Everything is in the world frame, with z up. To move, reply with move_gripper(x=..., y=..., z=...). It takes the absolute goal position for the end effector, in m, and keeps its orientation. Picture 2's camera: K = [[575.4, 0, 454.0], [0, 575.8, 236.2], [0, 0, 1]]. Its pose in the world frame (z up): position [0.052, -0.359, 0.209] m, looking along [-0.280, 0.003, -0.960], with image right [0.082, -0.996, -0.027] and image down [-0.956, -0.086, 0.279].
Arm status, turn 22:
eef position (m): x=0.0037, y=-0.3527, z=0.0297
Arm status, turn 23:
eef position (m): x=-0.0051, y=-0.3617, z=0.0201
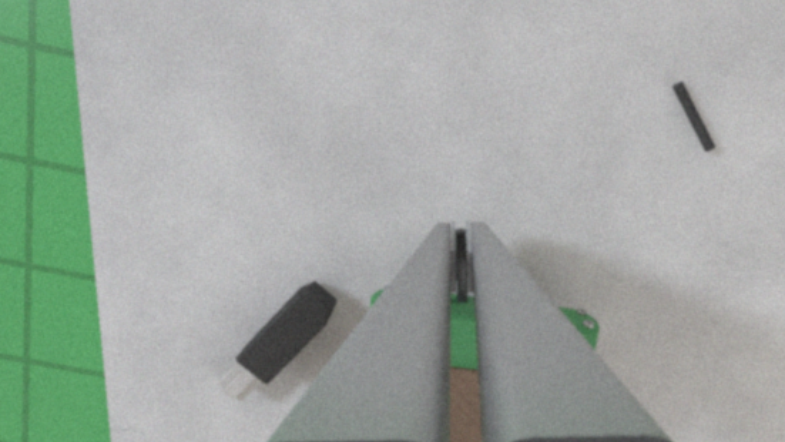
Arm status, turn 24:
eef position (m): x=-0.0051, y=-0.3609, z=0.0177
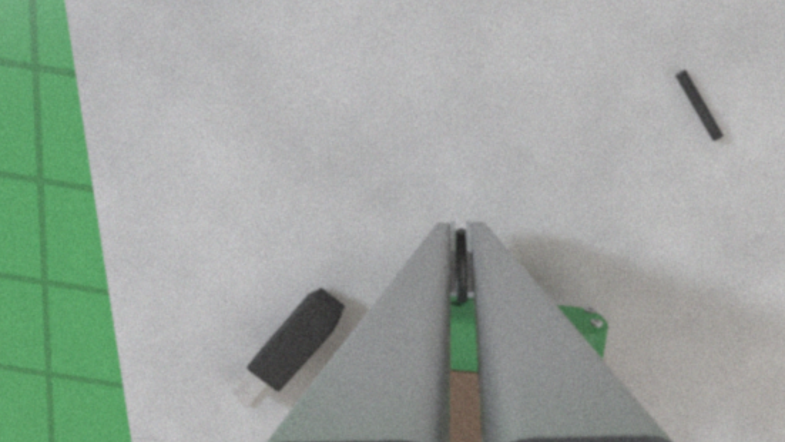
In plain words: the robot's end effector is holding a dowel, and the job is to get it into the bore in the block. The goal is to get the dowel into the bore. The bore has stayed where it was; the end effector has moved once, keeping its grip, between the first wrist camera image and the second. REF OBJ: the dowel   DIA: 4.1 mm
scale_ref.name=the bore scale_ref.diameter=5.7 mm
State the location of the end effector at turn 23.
x=-0.0051, y=-0.3617, z=0.0201
